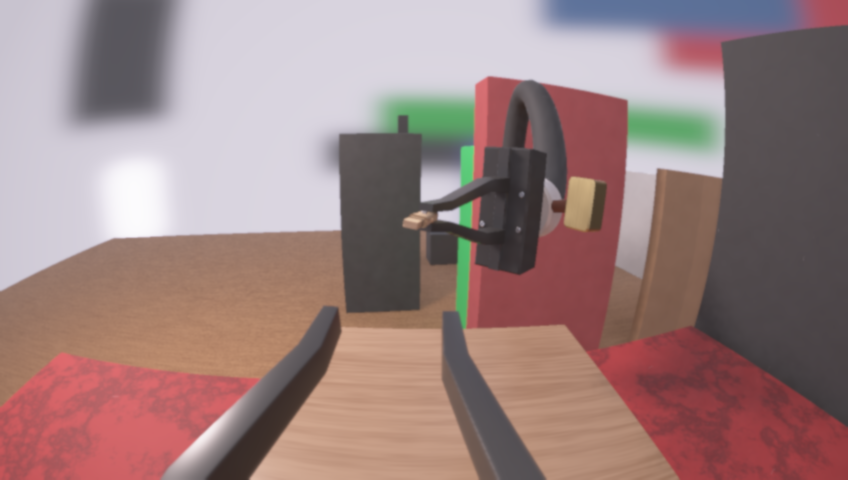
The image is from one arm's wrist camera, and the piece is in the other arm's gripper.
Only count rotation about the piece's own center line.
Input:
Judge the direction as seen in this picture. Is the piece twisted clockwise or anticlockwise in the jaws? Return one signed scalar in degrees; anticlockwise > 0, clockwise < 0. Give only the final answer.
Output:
-7
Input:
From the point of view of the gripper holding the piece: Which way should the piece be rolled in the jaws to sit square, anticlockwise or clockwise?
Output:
Clockwise
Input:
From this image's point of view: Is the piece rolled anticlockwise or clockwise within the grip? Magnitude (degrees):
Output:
7 deg clockwise
